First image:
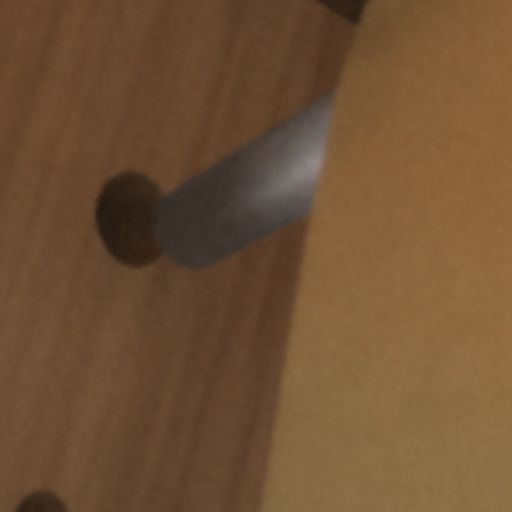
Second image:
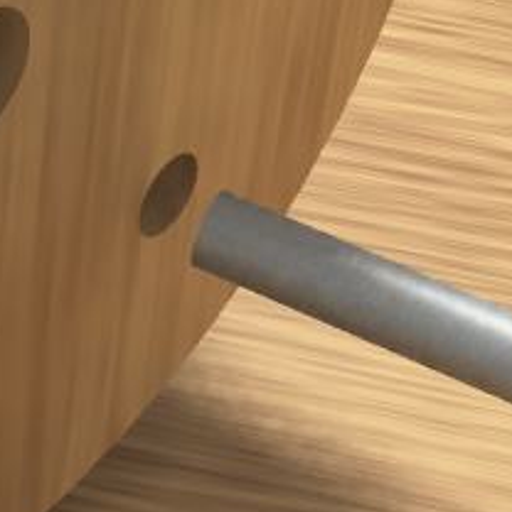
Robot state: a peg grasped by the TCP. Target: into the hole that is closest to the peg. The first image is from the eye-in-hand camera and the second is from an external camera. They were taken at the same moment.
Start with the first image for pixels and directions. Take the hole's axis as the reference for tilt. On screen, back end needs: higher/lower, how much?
Lower, 11°

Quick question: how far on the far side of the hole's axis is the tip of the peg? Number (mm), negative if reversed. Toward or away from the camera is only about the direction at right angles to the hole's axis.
1.4

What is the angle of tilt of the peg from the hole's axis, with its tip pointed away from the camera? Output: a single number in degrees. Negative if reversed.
9

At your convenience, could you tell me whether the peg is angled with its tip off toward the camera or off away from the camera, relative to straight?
Away
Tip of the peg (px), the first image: (190, 229)
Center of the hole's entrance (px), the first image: (134, 219)
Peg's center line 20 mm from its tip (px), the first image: (290, 171)
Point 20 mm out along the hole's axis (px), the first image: (261, 195)
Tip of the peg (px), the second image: (208, 227)
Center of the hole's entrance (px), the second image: (168, 195)
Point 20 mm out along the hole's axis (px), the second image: (319, 281)
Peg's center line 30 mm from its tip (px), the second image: (474, 341)
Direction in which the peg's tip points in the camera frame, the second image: [-0.86, -0.35, 0.36]
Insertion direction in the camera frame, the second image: [-0.72, -0.40, 0.56]
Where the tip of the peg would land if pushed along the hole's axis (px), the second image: (156, 198)
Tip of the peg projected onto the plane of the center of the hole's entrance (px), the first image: (147, 236)
